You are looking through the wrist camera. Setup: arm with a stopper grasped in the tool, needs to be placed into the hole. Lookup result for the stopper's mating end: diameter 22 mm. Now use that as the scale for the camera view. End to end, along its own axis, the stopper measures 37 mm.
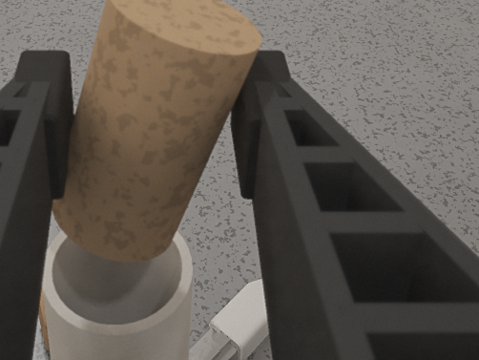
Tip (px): (113, 213)
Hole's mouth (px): (117, 265)
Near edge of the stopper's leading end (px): (117, 261)
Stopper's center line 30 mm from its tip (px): (170, 55)
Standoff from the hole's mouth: 14 mm
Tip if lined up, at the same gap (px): (115, 207)
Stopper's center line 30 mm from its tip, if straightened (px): (108, 62)
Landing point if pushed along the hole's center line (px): (115, 271)
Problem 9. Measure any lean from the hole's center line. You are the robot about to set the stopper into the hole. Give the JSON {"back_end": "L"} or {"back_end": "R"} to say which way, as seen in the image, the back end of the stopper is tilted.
{"back_end": "R"}
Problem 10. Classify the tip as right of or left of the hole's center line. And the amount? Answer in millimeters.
0 mm
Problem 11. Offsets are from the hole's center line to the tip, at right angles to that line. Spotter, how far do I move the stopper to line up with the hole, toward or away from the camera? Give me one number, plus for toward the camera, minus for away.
-1 mm
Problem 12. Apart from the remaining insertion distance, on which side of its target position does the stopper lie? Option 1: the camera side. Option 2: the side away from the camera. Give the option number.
1
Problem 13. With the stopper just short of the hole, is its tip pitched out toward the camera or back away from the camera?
Out toward the camera
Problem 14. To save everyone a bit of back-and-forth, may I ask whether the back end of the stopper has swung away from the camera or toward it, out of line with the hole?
Away
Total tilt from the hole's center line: 19 degrees
